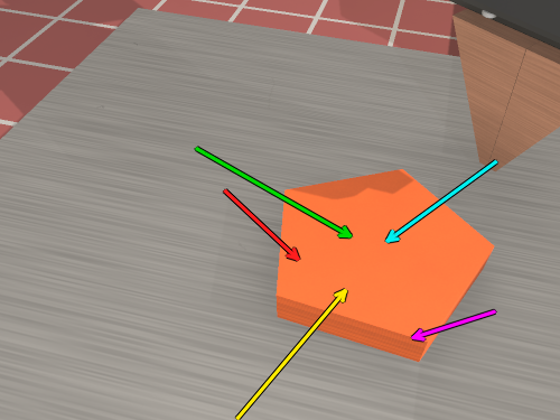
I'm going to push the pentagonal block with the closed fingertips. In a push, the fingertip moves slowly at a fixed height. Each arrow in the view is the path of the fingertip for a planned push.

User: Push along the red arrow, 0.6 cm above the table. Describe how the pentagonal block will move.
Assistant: It slides, and turns counterclockwise by about 15° (seen from above).
